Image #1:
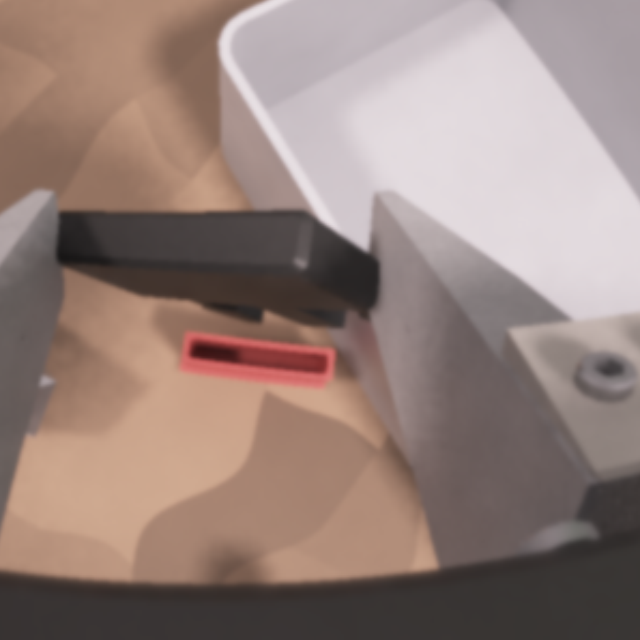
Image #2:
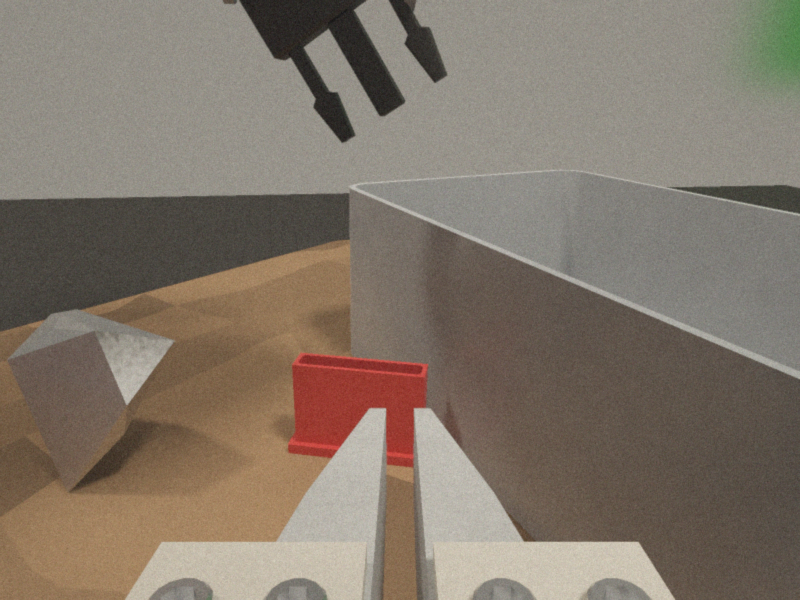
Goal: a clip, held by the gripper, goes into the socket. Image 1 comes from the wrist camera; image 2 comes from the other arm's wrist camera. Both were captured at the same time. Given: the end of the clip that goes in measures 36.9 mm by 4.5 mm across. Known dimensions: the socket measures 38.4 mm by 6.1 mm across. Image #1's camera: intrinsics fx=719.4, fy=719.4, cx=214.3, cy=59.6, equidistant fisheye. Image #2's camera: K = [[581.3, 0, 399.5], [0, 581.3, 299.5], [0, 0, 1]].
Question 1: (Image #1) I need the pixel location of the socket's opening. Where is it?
[258, 357]
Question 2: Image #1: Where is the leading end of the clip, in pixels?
[327, 315]
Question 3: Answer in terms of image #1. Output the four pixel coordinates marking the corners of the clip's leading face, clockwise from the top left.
[249, 299], [419, 305], [416, 331], [245, 322]
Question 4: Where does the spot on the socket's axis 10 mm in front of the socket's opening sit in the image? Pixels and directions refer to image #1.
[260, 355]
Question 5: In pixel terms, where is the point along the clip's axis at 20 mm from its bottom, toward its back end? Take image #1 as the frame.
[272, 291]
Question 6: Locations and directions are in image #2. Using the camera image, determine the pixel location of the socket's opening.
[360, 364]
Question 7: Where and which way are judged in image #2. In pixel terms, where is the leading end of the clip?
[393, 109]
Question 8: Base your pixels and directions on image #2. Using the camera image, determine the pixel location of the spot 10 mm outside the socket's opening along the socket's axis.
[360, 334]
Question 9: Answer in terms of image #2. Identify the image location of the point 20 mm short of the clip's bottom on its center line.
[353, 40]
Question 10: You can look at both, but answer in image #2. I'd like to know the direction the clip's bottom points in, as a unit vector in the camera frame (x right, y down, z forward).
[0.51, 0.84, 0.19]
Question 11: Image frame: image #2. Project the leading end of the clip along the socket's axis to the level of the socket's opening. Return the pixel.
[389, 360]
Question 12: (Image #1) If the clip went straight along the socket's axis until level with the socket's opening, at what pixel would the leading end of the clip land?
[291, 344]
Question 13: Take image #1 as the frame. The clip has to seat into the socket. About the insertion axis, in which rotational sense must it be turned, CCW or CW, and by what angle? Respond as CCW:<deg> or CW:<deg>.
CCW:2
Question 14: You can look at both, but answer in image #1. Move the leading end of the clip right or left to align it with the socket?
left
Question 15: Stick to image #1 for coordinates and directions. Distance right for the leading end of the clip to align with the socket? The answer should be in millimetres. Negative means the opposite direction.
-9
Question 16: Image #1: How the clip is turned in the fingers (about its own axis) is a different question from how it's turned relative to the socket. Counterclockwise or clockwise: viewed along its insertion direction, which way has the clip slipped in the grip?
It has slipped clockwise in the grip.
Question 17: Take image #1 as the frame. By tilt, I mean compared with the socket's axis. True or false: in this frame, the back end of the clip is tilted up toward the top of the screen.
True
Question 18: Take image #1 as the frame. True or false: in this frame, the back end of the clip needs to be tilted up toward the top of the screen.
False
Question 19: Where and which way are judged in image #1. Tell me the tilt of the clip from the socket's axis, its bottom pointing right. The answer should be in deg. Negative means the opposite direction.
32
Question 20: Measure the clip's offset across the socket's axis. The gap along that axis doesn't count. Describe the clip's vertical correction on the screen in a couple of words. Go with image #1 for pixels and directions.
Move it down
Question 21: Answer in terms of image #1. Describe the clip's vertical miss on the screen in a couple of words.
Too far up
